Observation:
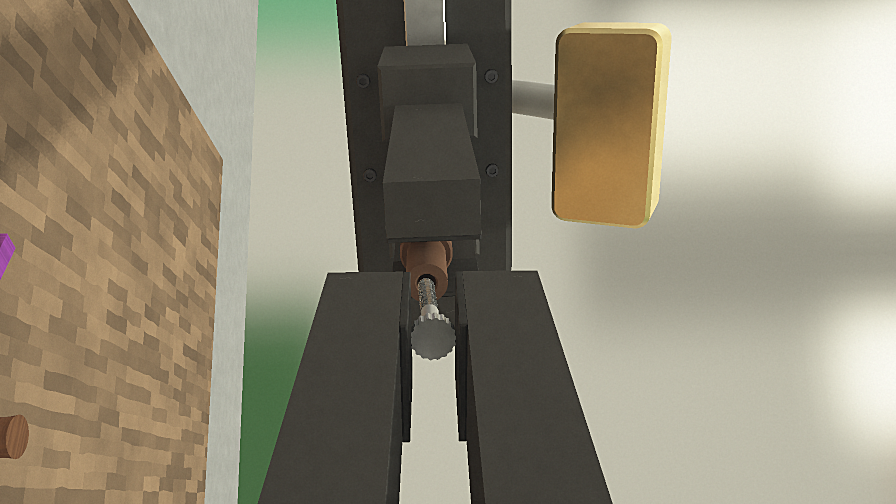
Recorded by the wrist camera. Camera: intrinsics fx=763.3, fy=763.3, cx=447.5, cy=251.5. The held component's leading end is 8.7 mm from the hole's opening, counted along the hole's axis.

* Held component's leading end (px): [425, 285]
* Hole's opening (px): [426, 283]
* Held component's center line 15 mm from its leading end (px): [430, 320]
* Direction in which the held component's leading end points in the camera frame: [-0.08, -0.33, 0.94]
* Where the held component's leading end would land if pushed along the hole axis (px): [425, 266]
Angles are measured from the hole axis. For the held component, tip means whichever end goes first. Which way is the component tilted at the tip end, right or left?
Left
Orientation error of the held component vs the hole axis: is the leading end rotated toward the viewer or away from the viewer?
Away
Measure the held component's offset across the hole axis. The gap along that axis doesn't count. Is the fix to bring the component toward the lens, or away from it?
Away from the lens, 3.5 mm.
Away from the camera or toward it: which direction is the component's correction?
Away from the camera.
